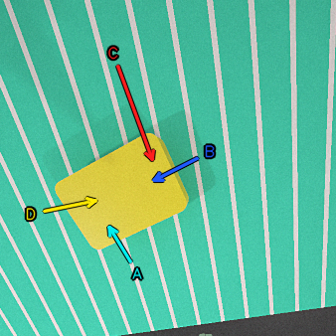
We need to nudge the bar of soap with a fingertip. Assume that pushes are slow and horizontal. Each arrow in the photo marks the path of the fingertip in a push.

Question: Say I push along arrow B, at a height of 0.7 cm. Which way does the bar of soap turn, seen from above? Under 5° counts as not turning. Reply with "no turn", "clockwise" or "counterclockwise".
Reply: no turn
